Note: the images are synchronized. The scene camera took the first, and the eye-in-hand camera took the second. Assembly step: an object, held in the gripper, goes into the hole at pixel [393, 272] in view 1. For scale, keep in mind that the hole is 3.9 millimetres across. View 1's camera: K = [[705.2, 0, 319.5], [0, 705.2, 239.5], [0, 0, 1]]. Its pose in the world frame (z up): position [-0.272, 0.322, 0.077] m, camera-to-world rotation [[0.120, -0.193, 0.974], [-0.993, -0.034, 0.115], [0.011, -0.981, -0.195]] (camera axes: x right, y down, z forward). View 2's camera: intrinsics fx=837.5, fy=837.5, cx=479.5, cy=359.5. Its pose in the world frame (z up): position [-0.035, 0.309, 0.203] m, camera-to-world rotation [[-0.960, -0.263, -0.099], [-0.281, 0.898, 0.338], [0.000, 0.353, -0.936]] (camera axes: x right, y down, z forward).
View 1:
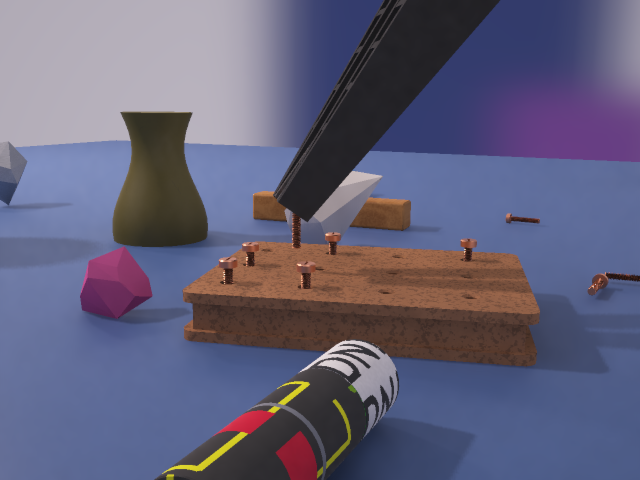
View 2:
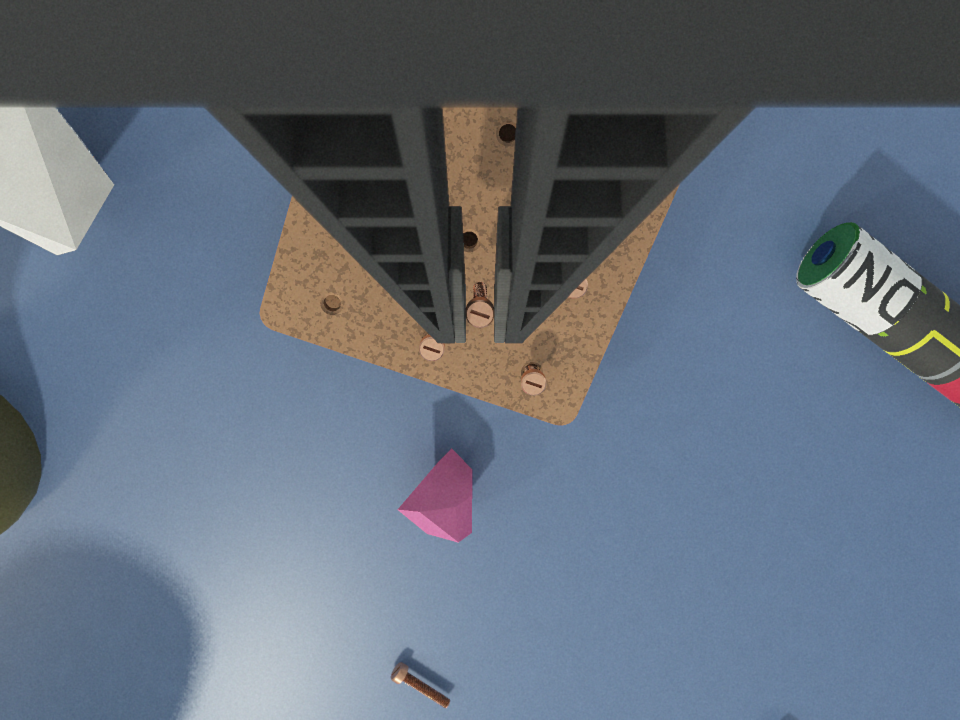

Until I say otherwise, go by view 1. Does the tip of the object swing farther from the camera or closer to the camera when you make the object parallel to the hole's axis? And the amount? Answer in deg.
0°
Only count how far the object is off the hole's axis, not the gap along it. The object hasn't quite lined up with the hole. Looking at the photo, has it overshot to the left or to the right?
It has overshot to the left.
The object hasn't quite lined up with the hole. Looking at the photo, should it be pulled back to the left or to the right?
It should be pulled back to the right.
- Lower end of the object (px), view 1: (296, 247)
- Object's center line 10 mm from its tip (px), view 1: (296, 217)
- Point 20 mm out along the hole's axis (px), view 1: (395, 212)
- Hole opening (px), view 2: (508, 133)
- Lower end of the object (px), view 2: (479, 287)
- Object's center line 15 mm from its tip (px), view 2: (479, 308)
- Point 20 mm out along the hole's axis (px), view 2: (511, 144)
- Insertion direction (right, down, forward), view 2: [0.00, -0.35, 0.94]
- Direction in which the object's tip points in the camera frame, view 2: [0.00, -0.35, 0.94]
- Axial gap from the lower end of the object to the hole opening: 0.0079 m
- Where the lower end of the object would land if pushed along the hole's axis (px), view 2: (479, 278)
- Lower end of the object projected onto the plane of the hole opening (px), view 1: (296, 270)
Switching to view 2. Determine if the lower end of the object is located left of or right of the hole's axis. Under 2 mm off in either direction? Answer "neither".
Left
